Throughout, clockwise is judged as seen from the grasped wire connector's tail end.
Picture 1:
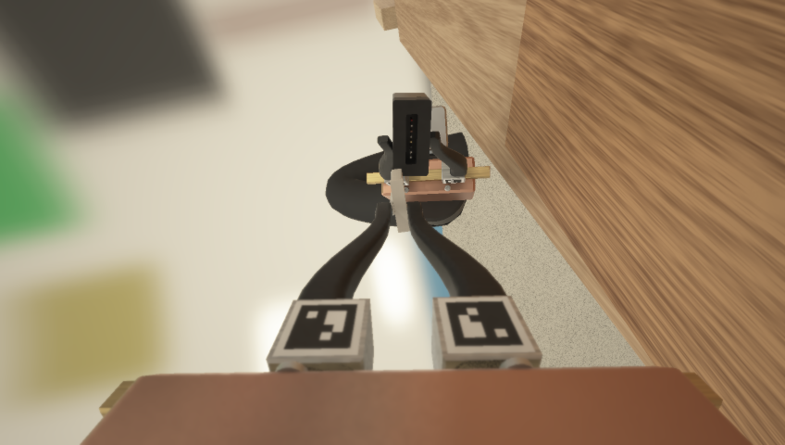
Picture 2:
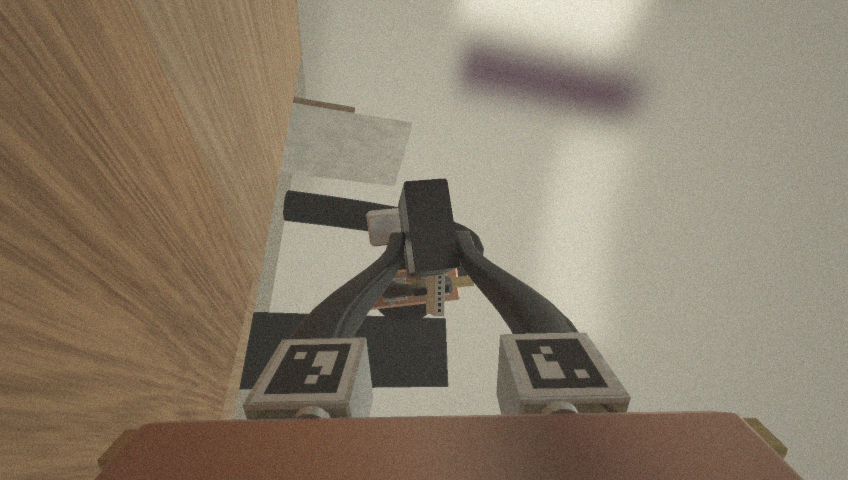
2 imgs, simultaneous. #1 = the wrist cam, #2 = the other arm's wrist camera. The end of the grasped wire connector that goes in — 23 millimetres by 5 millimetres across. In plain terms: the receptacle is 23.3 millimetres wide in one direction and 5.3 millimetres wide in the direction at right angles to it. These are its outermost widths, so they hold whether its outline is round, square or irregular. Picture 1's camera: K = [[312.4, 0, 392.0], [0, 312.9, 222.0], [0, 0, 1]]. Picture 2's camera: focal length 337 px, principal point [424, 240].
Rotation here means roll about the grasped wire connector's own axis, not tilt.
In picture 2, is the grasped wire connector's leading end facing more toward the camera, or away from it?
Toward
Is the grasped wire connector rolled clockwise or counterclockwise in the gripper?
Counterclockwise
